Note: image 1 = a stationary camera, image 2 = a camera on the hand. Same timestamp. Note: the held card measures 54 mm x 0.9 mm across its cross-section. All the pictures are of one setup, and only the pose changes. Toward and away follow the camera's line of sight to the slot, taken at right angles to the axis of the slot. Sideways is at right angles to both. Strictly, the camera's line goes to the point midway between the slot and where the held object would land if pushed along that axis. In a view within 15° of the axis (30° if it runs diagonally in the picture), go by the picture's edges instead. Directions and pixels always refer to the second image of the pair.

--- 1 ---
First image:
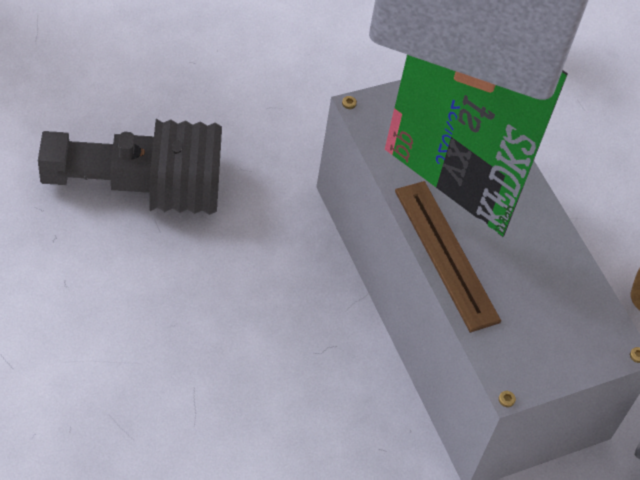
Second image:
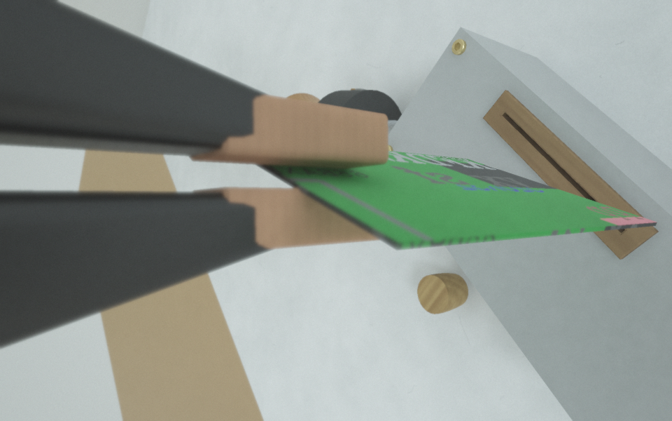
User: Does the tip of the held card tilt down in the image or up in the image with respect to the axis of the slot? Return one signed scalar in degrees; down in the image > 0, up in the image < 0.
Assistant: 0
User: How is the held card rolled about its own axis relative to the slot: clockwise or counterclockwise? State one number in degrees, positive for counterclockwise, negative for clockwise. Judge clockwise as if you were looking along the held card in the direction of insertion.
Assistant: 27
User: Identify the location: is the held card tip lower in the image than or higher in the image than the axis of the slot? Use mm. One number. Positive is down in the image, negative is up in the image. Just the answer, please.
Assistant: 6.1
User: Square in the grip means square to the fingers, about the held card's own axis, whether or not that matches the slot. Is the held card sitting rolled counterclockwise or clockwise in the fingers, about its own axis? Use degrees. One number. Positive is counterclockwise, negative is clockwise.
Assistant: -21
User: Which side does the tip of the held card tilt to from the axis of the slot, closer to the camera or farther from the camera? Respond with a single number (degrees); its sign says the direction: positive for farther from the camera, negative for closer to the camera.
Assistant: 0
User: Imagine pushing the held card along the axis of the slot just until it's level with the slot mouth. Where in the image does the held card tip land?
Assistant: (583, 188)
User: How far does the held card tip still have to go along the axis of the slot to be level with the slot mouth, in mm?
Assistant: 23.5 mm

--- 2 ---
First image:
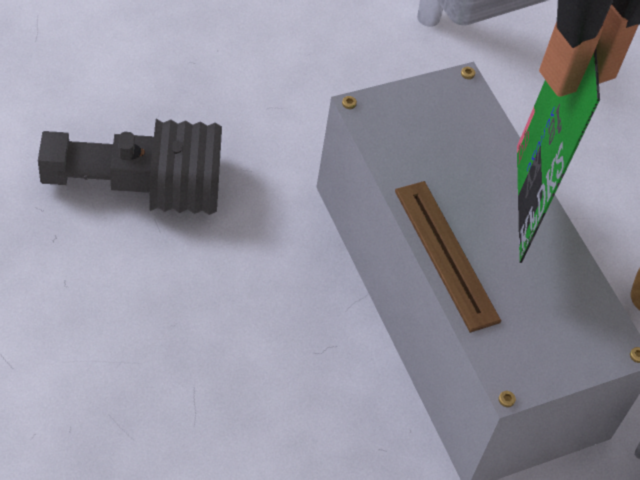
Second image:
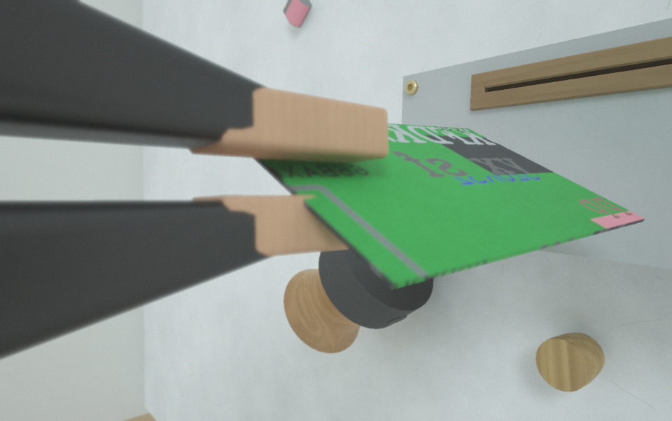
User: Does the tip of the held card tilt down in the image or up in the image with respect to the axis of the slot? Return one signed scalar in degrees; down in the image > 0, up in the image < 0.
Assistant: -3
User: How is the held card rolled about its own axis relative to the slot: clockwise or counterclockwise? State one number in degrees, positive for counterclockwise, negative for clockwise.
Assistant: -27
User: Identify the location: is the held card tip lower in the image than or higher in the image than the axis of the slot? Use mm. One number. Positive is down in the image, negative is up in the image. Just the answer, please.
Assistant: 25.5
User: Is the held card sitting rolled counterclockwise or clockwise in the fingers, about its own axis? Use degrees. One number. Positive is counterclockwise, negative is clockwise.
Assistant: -31
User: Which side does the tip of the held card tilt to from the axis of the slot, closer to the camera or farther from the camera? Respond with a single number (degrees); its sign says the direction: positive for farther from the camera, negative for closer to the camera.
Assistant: 1
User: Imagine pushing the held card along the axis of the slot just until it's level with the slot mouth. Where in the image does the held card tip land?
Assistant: (569, 170)
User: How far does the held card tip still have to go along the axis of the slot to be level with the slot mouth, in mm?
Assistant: 15.3 mm
